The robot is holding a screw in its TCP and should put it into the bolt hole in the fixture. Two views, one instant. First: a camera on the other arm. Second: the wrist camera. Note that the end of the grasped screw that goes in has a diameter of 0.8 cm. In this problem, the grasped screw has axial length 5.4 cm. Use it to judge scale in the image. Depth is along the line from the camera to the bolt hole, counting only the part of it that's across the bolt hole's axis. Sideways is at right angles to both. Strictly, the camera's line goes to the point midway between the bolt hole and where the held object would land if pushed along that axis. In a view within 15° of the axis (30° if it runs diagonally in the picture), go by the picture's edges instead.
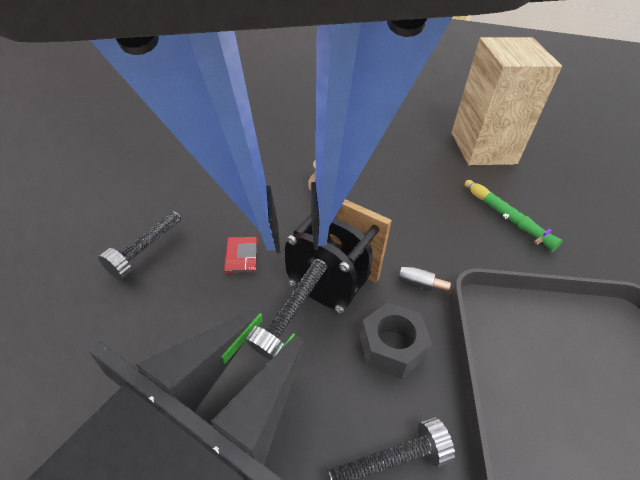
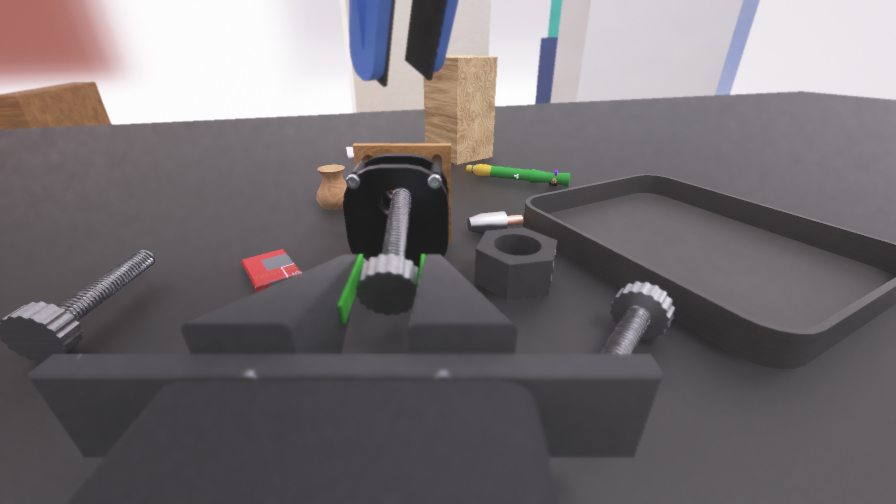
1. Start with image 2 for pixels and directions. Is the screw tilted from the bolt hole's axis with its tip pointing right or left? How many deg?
5 degrees left

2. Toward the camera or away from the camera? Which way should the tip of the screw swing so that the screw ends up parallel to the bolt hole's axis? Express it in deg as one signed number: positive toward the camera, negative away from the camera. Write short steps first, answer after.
Tip at (401, 196)
50 mm back along its center line: (389, 284)
If it were straight, that would be at (383, 255)
The difference has a component of 28.1 px away from the camera
At about 2.85 px/mm, that's 28.1 / 2.85 = 9.9 mm
Its rear end leans asin(9.9 / 50) = 11° that way, so its tip points toward the camera
=> -11

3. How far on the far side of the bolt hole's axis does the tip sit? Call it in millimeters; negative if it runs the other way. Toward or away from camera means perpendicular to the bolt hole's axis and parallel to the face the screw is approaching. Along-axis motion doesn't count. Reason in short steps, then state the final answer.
Image 2: tip at (401, 196), bolt hole at (392, 202)
Image 1: tip at (321, 263), bolt hole at (315, 262)
Let g be the gap along the axis, d the offset away from image 2's camera, and s the offset to the right in image 2
s ≈ 2.9 mm
In image 2 it looks -3.6 mm out along the axis: 0.38 g + 0.93 d - 0.02 s = -3.6
In image 1 it looks -1.6 mm out along the axis: 0.84 g + 0.55 d - 0.03 s = -1.6
Solving: g = 0.9 mm, d = -4.2 mm
=> -4.2
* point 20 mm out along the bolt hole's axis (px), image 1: (293, 287)
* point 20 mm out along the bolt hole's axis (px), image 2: (385, 221)
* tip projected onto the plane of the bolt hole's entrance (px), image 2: (401, 195)
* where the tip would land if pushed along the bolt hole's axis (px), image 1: (322, 262)

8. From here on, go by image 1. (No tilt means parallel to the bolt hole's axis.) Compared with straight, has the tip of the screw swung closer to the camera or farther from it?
closer

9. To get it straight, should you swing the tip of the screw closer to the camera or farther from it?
farther
